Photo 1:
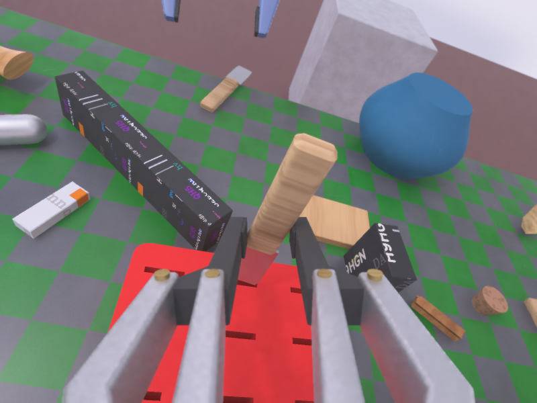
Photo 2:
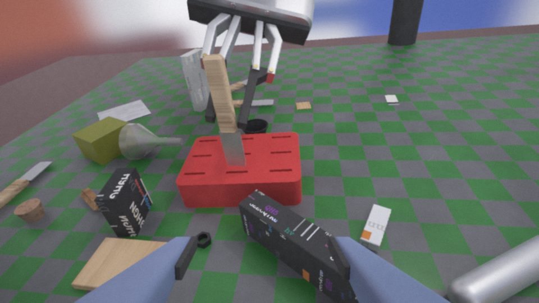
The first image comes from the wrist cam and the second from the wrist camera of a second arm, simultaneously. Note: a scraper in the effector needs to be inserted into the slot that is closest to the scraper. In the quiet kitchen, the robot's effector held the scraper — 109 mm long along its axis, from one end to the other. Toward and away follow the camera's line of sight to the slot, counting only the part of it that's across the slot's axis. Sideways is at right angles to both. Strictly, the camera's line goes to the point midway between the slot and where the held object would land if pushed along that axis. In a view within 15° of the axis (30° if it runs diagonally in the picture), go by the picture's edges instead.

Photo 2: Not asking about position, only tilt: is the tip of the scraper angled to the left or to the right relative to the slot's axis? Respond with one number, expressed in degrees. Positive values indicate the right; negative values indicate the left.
1
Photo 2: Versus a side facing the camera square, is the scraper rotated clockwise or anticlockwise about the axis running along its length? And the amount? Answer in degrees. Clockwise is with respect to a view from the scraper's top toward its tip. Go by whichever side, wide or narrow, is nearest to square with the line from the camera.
clockwise, 26°
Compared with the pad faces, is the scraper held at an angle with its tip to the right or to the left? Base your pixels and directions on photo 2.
right
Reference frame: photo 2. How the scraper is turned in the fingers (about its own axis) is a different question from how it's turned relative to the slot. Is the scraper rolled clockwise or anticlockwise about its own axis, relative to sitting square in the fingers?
clockwise
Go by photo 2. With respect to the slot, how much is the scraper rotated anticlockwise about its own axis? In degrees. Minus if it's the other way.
-10
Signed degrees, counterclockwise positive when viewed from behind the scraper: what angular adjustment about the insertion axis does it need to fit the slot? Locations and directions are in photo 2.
+10
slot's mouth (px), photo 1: [239, 282]
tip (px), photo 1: [240, 279]
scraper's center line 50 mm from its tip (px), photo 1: [265, 234]
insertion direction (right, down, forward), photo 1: [-0.29, 0.61, 0.73]
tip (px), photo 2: [236, 165]
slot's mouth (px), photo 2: [236, 172]
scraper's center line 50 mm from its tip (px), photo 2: [227, 122]
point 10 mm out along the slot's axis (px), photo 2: [235, 164]
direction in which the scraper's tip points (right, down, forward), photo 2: [0.12, 0.81, 0.58]
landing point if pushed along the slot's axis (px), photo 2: [238, 171]
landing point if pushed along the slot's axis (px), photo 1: [237, 284]
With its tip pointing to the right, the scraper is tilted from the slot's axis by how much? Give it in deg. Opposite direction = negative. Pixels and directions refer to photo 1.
-1
